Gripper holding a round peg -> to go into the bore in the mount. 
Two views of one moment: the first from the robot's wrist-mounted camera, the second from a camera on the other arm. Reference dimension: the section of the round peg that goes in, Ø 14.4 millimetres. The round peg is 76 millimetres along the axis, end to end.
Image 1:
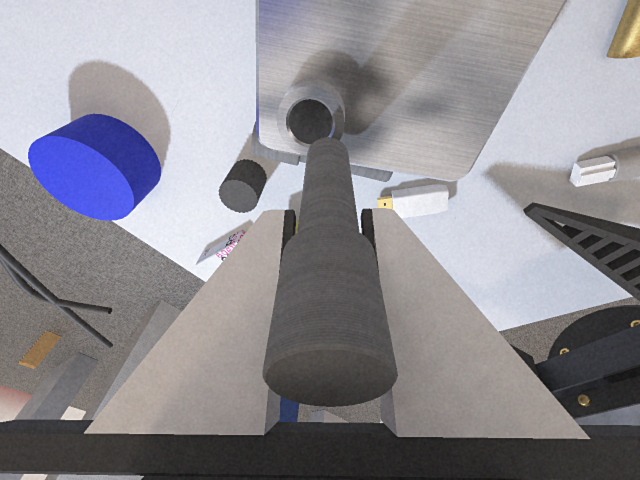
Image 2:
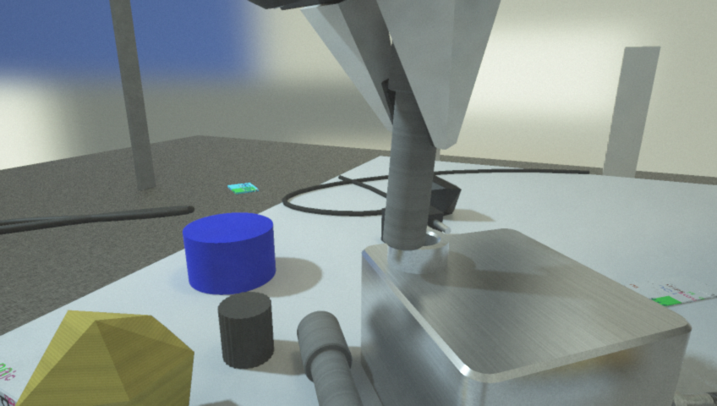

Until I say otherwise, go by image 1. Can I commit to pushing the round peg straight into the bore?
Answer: No. Swing the round peg's tail end 3 degrees left and 2 degrees farther from the camera, pivoting on its tip. Shift the round peg 7.7 mm left and 9.1 mm closer to the camera. Then push it straight in.
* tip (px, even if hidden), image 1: (327, 156)
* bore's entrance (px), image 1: (310, 123)
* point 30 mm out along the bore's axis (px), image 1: (298, 168)
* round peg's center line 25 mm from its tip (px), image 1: (327, 194)
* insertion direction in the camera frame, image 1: [0.08, -0.67, 0.74]
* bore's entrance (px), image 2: (418, 237)
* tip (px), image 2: (403, 242)
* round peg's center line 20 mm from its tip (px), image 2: (409, 187)
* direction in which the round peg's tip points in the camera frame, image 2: [-0.06, 0.94, 0.33]
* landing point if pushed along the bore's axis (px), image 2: (403, 248)
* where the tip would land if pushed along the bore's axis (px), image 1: (327, 154)
